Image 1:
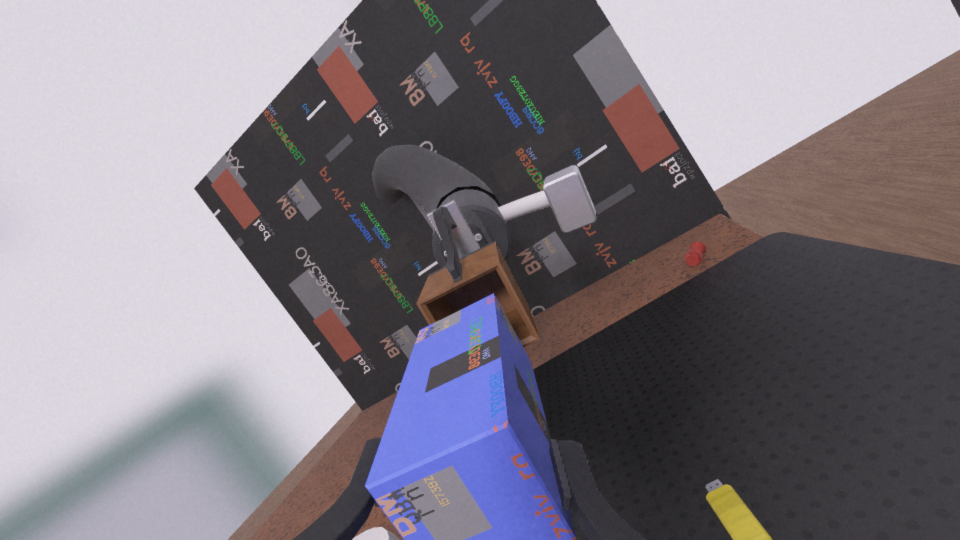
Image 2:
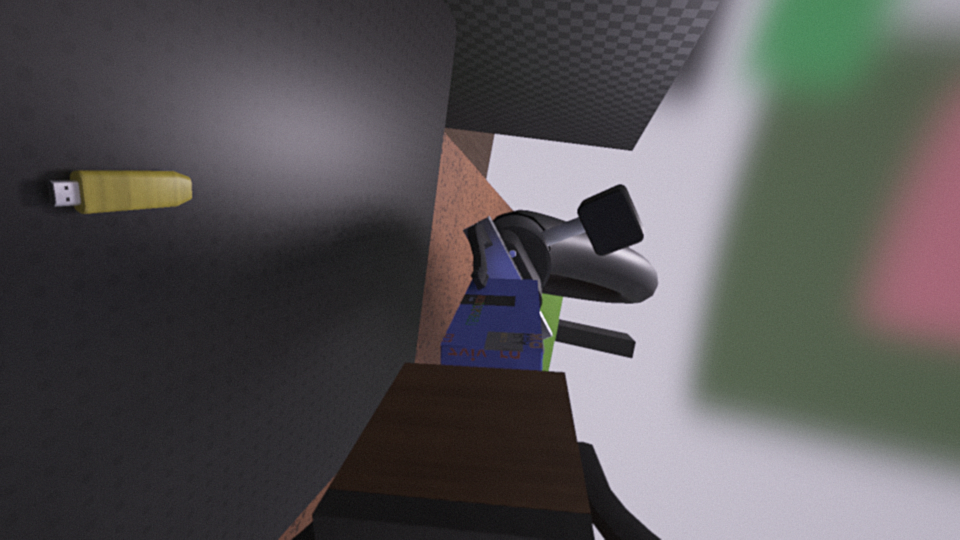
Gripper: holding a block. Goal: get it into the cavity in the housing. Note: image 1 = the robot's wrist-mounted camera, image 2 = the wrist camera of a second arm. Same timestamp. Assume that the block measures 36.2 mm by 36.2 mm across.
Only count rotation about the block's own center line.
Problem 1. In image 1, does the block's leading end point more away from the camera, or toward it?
Away
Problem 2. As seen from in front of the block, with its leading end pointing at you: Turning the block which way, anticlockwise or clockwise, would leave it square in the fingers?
Anticlockwise
